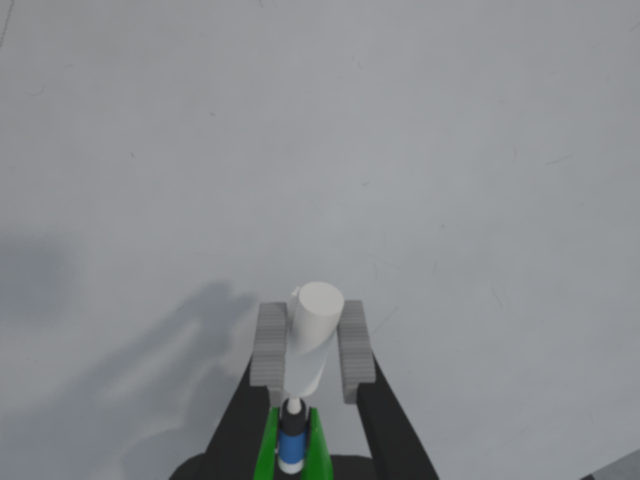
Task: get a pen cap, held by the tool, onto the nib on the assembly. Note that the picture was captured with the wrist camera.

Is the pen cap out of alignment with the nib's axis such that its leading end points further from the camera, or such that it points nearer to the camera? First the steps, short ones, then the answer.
Leading end at x=299, y=379
30 mm back along its center line: x=312, y=332
If it were straight, that would be at x=302, y=327
The difference has a component of 4.1 px nearer to the camera
At about 1.99 px/mm, that's 4.1 / 1.99 = 2.1 mm
Its tail end leans asin(2.1 / 30) = 4° that way, so its leading end points further from the camera
So: Further

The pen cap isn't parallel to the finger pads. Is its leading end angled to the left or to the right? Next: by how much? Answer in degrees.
11° left

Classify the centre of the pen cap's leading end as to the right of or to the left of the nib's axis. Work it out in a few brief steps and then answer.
Leading end at x=299, y=379, nib at x=294, y=395
Gap along the axis ≈ 10.8 mm
Pushed straight on, it lands at x=298, y=395
Its miss has a component of 3.8 px to the right
Scale that way ≈ 2.34 px/mm
Offset = 3.8 / 2.34 = 1.6 mm
So: Right

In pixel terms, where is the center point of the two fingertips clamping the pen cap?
x=311, y=309

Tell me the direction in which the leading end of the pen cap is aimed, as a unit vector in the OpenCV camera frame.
[-0.19, 0.78, 0.59]

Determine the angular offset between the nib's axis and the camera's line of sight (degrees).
35

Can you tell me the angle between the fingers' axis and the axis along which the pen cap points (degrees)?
83

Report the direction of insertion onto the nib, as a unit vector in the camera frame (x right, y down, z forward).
[-0.07, 0.84, 0.55]

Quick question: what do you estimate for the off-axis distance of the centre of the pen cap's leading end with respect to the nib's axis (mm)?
1.6
